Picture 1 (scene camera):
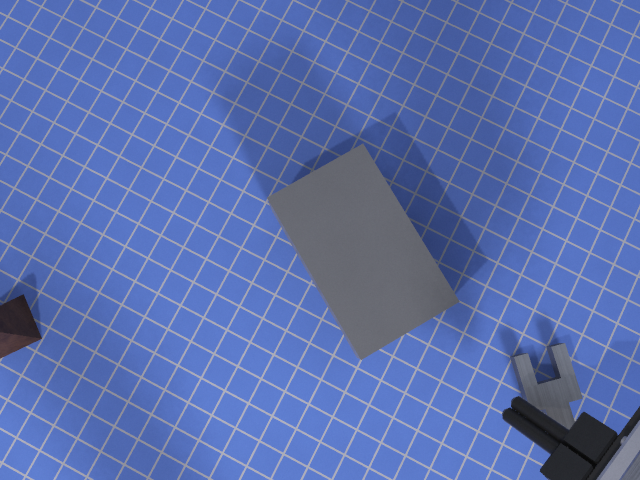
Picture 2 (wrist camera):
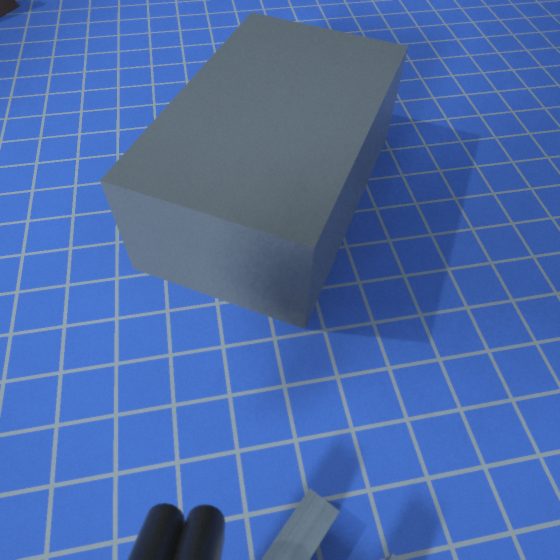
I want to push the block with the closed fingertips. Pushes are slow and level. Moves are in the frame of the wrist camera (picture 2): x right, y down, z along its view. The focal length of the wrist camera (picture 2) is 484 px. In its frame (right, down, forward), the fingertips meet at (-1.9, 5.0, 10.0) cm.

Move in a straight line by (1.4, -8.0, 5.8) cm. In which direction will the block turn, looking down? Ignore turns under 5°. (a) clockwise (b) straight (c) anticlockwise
b

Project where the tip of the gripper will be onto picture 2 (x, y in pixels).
(264, 187)

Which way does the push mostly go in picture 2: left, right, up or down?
up
